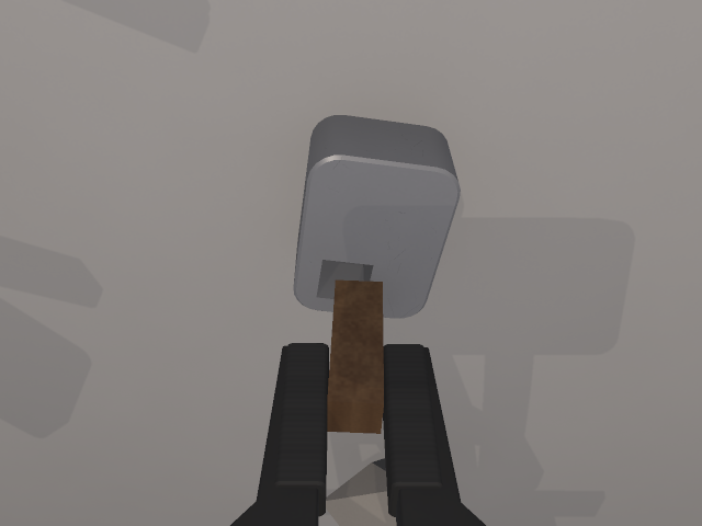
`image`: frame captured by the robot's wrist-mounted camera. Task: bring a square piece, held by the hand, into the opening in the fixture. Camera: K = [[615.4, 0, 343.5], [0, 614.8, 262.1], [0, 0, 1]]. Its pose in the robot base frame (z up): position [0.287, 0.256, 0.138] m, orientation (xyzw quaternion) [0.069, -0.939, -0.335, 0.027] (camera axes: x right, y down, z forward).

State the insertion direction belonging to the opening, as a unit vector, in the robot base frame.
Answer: [0.00, 0.00, -1.00]

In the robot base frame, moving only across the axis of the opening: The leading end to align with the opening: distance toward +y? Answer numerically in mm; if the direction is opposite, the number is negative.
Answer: -3

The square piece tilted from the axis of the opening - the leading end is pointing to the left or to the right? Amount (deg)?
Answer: right, 2.5°

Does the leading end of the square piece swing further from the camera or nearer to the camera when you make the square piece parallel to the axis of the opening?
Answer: further

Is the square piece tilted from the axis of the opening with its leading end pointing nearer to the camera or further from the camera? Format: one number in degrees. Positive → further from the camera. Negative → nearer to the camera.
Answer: -4.3

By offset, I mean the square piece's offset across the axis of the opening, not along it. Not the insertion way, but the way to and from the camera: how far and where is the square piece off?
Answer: 4 mm too far from the camera

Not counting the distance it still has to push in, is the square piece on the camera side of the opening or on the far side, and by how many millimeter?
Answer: On the far side, 4 mm.

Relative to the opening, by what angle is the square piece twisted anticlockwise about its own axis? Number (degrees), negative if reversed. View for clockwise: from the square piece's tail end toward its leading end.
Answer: +7.6

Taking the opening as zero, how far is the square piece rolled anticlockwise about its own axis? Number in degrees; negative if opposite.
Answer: +7.6

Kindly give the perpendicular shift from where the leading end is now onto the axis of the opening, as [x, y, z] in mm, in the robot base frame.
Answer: [4.1, -3.0, 0.0]
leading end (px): (358, 297)
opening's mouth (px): (344, 281)
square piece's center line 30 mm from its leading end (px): (355, 396)
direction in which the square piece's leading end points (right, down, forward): [0.04, -0.69, 0.72]
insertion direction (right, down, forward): [0.00, -0.63, 0.77]
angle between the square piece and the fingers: 3.8°
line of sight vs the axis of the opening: 41.1°
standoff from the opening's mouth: 2 mm
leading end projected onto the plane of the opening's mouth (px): (358, 292)
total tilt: 5.0°
